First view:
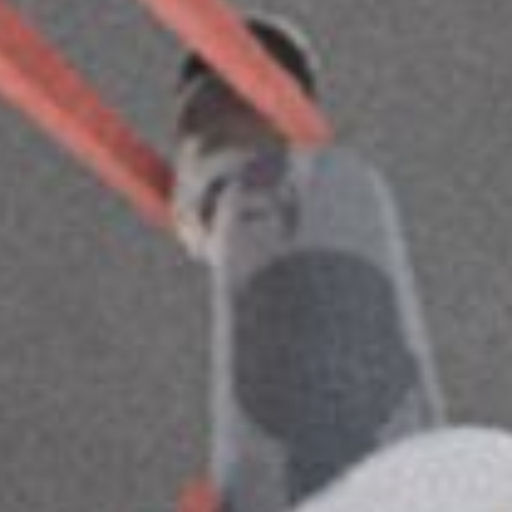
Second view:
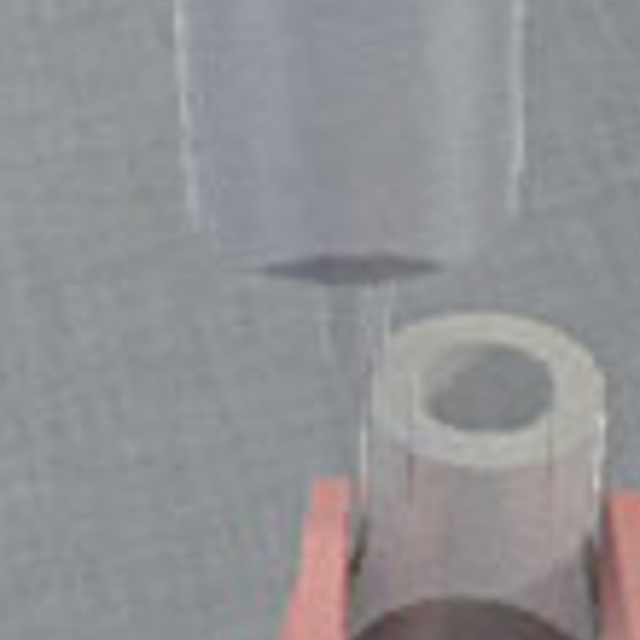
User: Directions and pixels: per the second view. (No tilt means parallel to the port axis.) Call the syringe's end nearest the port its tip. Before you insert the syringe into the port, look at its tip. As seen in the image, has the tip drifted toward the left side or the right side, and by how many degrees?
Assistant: The right side, 2 degrees
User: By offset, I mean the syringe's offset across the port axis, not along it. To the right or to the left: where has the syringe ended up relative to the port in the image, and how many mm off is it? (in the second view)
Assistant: To the left, 7.7 mm
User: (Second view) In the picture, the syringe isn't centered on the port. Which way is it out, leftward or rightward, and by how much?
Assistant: Leftward, 7.7 mm
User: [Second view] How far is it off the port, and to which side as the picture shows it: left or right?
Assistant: 7.7 mm to the left
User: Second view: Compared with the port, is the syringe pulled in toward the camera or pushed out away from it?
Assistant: Pushed out
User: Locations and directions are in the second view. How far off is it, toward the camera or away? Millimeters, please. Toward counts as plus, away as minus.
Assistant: -1.9 mm
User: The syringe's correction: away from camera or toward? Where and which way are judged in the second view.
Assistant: Toward the camera.
